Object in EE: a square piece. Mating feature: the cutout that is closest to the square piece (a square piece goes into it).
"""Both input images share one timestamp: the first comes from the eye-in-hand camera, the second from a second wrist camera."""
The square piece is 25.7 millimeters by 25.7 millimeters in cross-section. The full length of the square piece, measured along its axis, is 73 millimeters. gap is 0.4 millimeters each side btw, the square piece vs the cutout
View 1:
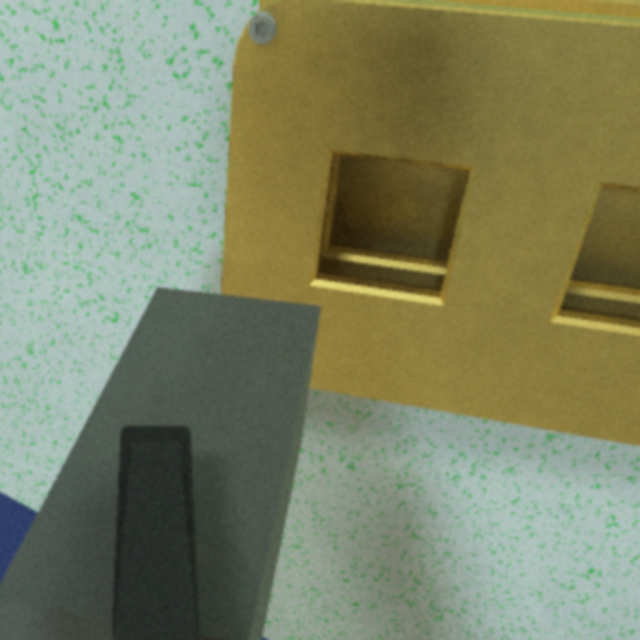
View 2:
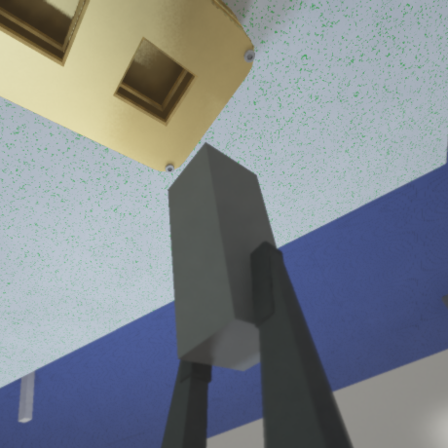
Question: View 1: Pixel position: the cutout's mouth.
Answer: (387, 230)
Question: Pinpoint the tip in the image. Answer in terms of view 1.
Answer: (232, 370)
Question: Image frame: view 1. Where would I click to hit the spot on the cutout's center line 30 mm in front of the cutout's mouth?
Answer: (363, 301)
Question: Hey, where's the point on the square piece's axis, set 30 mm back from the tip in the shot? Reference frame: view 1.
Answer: (196, 474)
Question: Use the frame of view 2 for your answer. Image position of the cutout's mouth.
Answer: (155, 86)
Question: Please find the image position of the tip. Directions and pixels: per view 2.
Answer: (212, 182)
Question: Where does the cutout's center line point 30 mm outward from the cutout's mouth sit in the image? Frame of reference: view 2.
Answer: (165, 122)
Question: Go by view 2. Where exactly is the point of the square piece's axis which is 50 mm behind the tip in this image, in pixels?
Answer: (229, 282)
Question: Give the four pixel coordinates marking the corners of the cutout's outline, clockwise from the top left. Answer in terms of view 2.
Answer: (144, 40), (195, 77), (165, 123), (115, 94)
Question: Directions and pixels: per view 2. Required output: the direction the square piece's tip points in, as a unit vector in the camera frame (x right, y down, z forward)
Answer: [-0.14, -0.82, 0.55]
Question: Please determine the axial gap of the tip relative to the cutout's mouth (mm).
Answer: 58.2 mm
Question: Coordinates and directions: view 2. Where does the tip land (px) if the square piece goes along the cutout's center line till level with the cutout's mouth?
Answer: (187, 105)
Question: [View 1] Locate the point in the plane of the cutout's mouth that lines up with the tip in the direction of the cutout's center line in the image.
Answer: (303, 220)
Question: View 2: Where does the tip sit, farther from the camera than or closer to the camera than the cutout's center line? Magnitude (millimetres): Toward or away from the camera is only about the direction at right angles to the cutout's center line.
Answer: Farther, 12.6 mm
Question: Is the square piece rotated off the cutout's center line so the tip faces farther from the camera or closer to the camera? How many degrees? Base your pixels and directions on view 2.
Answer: Farther, 1 degree
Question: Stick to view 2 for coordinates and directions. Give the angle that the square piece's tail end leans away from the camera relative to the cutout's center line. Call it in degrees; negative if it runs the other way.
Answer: -1
